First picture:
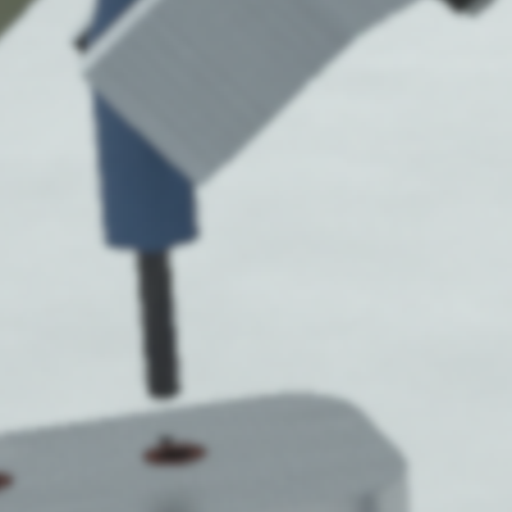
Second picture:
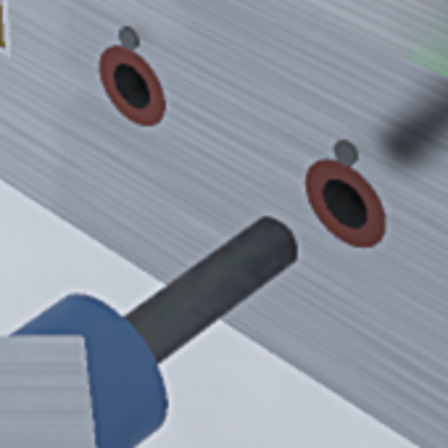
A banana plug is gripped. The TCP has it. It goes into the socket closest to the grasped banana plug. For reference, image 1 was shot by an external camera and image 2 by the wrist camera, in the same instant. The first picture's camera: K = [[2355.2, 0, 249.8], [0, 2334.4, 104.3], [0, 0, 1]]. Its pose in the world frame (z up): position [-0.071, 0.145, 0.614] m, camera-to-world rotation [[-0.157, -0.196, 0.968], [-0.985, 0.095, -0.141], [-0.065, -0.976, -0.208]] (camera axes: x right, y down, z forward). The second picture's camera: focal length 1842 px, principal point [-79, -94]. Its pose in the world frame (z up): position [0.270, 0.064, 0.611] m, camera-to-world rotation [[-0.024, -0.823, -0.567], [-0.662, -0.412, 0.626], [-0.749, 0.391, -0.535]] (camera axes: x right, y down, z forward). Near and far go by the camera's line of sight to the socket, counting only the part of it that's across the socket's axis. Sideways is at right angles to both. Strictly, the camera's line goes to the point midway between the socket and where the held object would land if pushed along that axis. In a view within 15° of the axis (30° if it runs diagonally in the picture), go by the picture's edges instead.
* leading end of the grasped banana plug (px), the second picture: [281, 237]
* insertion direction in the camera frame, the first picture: [0.06, 0.98, 0.21]
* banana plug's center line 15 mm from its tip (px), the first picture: [153, 265]
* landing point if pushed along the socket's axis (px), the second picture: [339, 193]
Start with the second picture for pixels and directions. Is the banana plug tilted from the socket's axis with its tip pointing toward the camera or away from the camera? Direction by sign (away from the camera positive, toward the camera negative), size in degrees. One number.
+1
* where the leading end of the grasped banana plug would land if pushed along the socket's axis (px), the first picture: [168, 453]
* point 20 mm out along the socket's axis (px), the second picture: [162, 342]
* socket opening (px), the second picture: [345, 203]
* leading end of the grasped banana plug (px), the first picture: [164, 396]
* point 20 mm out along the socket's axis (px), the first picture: [161, 281]
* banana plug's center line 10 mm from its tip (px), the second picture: [189, 305]
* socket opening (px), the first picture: [174, 454]
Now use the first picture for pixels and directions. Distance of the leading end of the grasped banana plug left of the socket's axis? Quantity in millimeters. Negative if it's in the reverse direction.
+1
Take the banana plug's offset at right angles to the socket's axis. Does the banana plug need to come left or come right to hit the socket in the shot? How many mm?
Right, 1 mm
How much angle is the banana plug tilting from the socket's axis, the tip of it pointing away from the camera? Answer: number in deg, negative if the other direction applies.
-1
